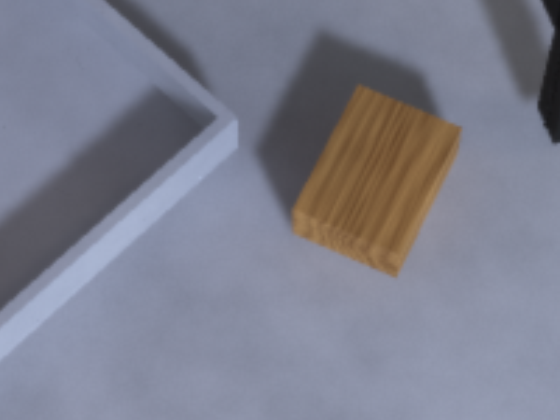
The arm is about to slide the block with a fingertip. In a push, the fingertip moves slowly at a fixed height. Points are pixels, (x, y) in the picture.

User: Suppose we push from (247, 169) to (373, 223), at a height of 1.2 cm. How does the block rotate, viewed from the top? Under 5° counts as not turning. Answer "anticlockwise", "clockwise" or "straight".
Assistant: anticlockwise
